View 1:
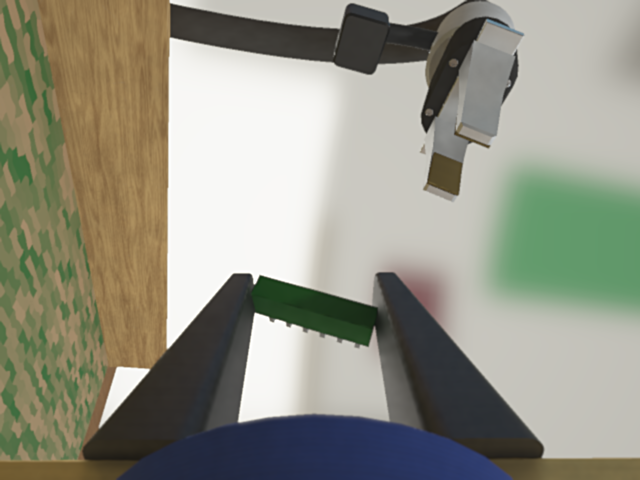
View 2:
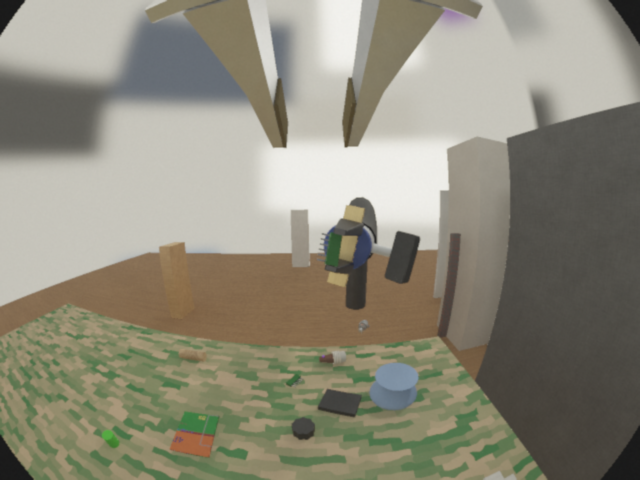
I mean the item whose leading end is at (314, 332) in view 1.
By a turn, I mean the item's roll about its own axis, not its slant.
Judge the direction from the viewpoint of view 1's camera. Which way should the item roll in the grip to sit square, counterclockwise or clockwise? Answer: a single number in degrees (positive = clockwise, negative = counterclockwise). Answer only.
-18
